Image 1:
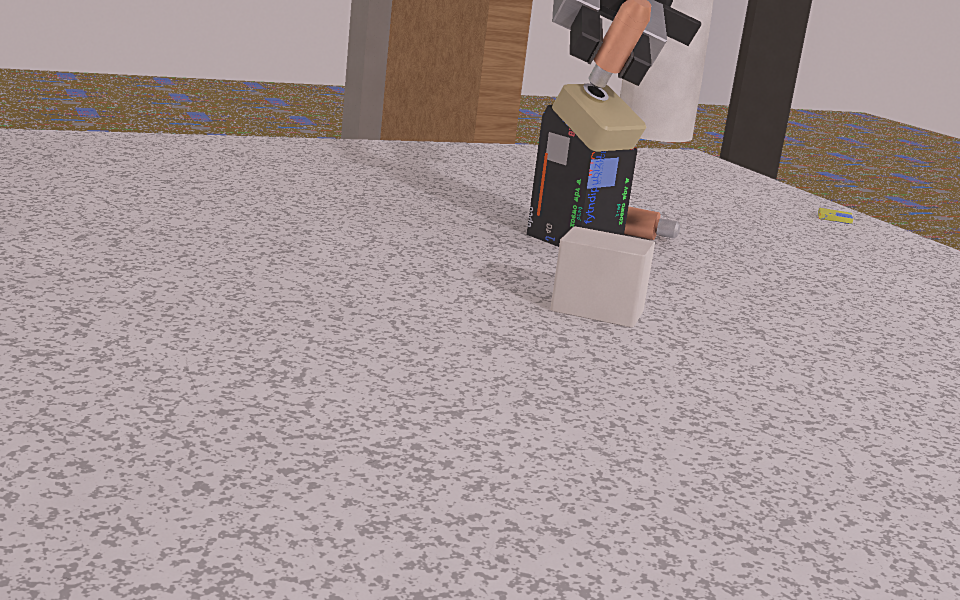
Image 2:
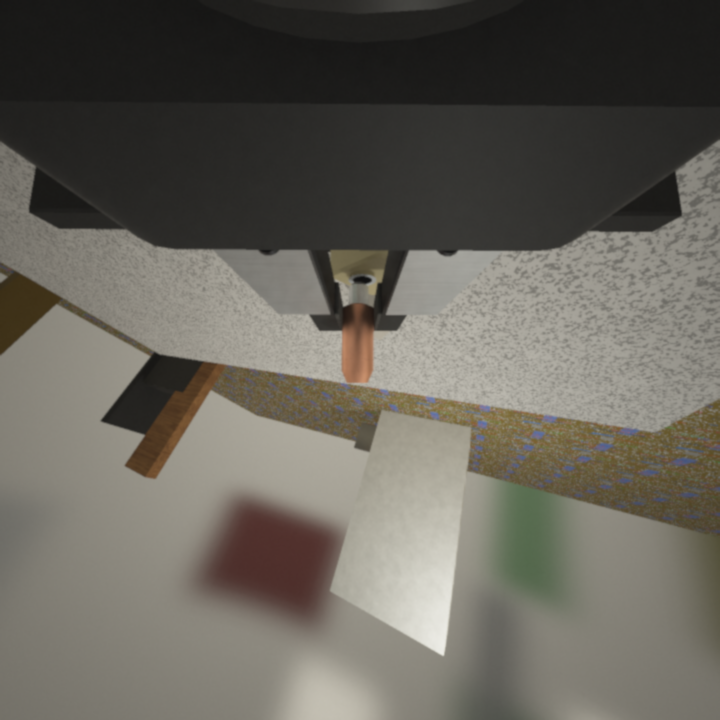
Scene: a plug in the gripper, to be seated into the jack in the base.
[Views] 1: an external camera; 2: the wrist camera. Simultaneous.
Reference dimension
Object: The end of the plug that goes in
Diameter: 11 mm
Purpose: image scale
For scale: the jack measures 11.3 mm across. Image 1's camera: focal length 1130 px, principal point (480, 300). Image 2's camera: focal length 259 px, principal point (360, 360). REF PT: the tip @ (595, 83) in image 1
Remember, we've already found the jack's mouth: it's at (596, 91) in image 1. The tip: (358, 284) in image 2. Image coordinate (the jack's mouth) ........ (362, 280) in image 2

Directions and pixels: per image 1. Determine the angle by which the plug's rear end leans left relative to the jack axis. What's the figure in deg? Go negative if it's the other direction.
0.4
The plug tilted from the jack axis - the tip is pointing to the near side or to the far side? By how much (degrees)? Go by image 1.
Far side, 1.5 degrees
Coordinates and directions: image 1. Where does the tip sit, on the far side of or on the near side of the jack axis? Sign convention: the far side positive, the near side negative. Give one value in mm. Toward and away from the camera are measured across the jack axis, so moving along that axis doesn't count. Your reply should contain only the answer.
1.5
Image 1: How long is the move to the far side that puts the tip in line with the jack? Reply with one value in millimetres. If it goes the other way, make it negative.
-1.5
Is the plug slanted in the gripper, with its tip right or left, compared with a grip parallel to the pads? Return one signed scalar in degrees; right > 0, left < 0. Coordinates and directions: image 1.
1.0
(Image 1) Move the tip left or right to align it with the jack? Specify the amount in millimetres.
Right, 2.4 mm
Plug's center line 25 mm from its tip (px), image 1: (615, 47)
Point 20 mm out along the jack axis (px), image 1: (612, 63)
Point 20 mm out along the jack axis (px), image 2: (362, 314)
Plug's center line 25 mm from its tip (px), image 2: (358, 328)
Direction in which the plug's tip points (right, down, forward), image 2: [0.02, -1.00, 0.09]
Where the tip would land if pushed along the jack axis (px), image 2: (358, 278)
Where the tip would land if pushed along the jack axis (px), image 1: (592, 88)
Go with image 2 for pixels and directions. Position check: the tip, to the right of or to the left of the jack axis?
Left
